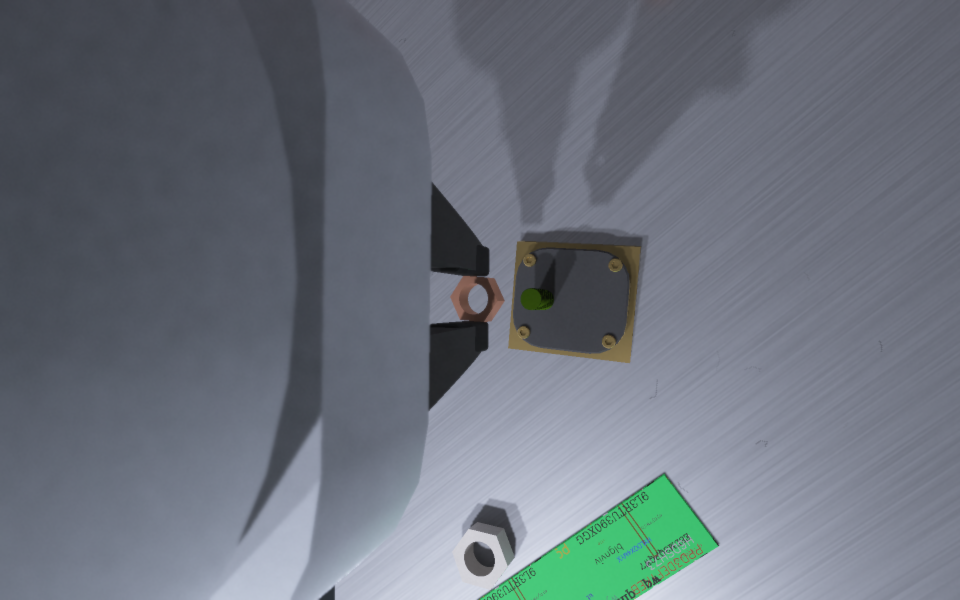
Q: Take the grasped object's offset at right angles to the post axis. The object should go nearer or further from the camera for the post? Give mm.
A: Nearer, 7.5 mm.
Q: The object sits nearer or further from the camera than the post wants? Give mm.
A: Further, 7.5 mm.
